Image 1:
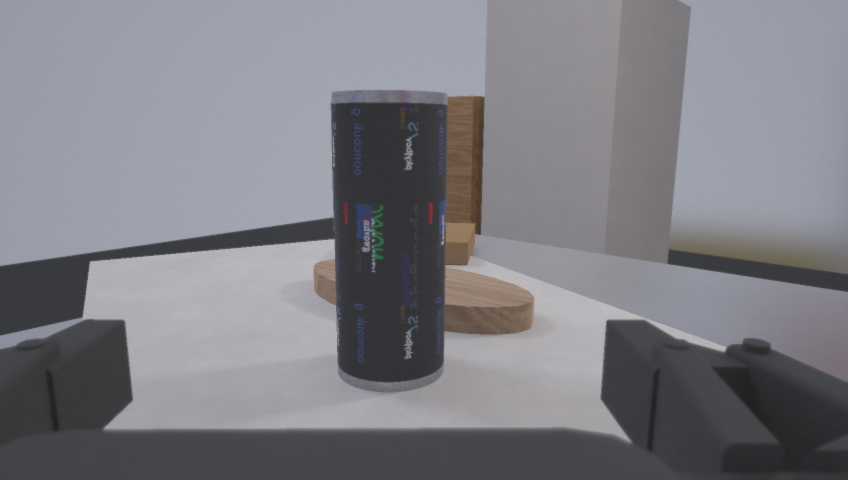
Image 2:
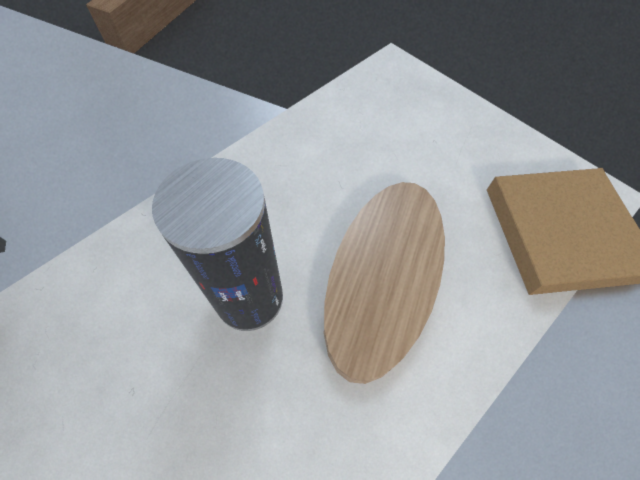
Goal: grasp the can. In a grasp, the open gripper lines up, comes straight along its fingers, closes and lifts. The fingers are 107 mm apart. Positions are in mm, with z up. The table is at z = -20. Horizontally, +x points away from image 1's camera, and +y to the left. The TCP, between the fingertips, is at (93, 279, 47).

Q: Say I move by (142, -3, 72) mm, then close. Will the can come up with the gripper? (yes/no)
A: yes
